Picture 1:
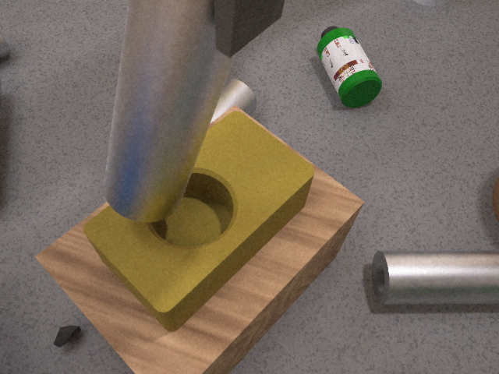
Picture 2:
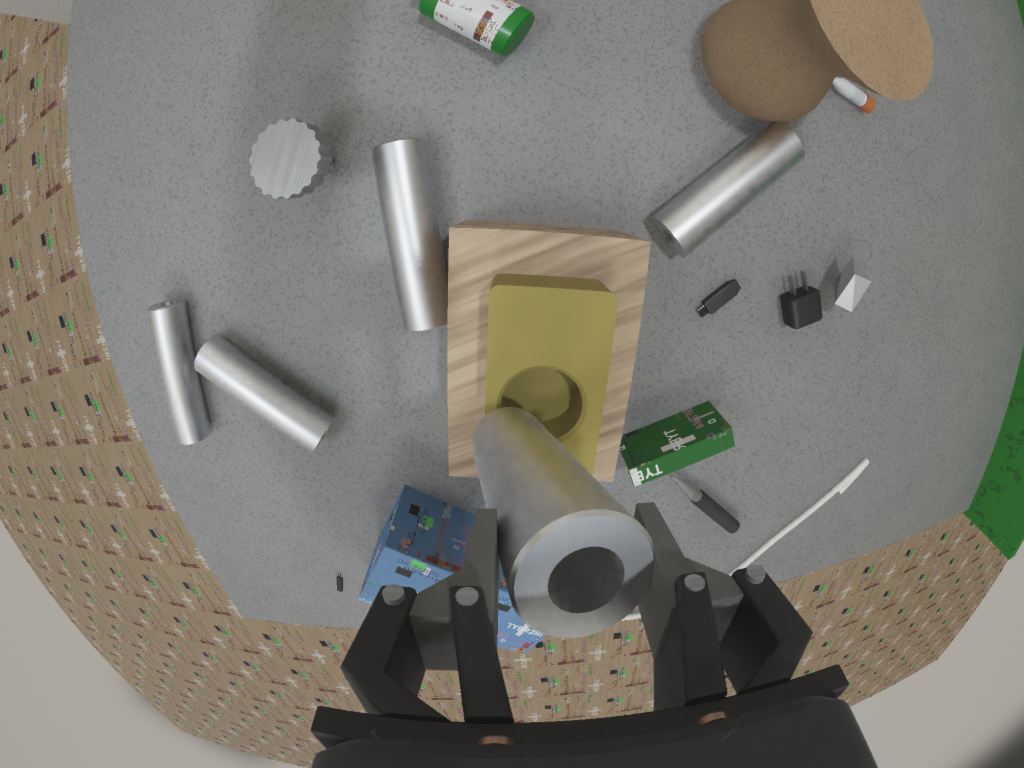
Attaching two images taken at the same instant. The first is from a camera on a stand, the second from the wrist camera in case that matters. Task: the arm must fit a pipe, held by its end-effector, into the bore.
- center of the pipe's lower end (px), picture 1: (143, 189)
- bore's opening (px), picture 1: (191, 206)
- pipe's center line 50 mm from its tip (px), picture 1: (164, 109)
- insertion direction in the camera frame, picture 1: [-0.03, 0.52, 0.85]
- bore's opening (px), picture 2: (542, 408)
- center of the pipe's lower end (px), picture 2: (508, 443)
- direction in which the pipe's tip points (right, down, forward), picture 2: [-0.15, -0.13, 0.98]
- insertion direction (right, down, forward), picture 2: [0.00, -0.40, 0.92]
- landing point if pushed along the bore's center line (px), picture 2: (508, 430)
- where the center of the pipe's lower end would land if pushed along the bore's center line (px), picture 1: (148, 202)
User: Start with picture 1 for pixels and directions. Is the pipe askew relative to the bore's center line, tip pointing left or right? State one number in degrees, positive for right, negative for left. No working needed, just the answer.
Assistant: -18
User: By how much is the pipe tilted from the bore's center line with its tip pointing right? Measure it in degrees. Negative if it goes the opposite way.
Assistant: -18
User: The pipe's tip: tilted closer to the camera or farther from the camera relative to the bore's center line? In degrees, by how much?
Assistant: closer, 1°
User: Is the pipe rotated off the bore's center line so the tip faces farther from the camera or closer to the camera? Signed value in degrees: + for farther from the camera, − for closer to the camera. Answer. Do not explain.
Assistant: -1
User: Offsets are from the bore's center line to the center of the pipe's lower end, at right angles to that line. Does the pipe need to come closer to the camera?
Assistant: Yes.
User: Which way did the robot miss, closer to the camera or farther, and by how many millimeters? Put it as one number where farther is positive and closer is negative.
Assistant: +6.9 mm
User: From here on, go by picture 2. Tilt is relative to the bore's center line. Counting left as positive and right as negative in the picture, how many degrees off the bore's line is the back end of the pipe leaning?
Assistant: -10°
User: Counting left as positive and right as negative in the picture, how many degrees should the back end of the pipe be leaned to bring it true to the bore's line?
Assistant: 10°
